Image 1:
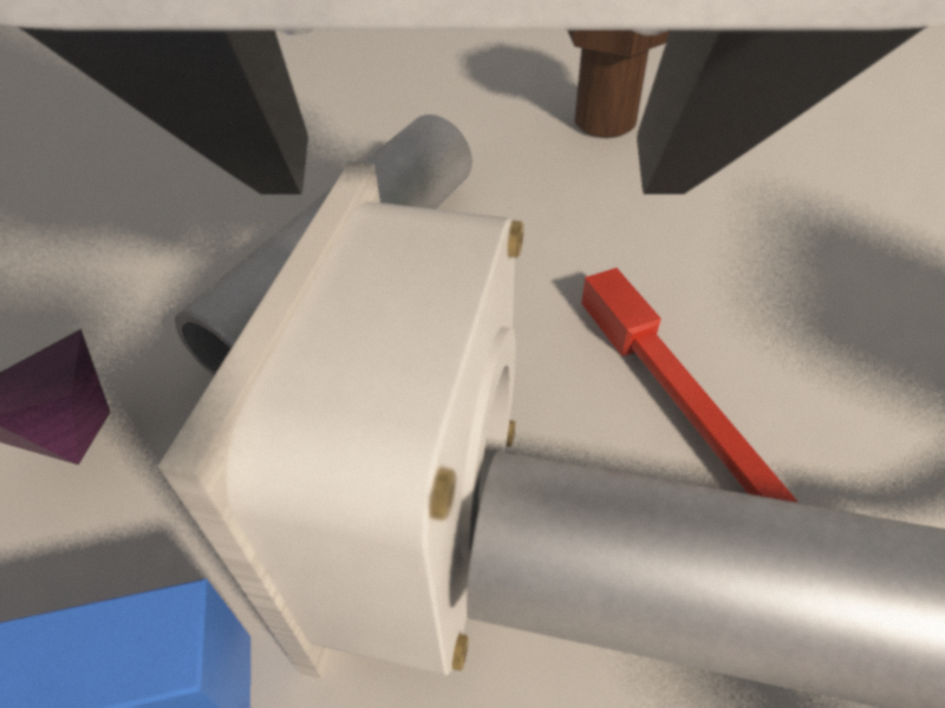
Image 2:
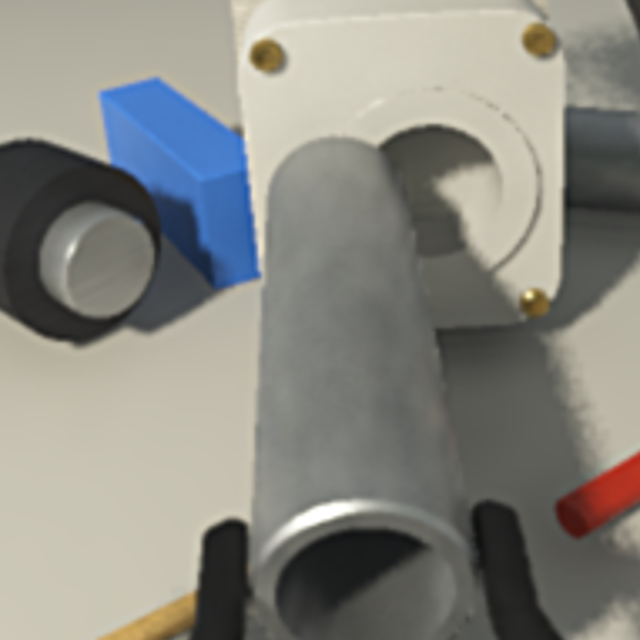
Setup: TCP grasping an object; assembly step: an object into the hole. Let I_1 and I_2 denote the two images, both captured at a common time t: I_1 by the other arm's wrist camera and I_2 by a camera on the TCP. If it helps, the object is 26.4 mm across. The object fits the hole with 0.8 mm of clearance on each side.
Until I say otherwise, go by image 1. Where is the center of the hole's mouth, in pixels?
[495, 442]

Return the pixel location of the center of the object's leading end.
[484, 532]

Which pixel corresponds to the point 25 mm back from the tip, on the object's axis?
[642, 563]

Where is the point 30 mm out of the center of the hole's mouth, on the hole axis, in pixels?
[665, 471]

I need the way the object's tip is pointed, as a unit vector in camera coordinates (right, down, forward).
[-0.98, -0.15, 0.16]

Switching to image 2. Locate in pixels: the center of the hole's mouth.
[430, 192]

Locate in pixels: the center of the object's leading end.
[336, 200]

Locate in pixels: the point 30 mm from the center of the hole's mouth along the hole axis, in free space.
[447, 263]

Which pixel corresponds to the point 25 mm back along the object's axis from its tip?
[341, 259]

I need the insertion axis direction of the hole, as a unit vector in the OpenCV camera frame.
[-0.01, -0.64, 0.77]

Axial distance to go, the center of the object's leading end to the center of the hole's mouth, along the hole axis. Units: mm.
1.8 mm

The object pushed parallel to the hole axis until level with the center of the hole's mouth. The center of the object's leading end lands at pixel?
[336, 196]

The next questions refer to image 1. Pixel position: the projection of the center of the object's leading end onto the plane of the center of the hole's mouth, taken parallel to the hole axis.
[473, 530]

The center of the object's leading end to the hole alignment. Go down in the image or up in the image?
up

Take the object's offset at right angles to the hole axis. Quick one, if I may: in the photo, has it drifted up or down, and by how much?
Down, 15.2 mm
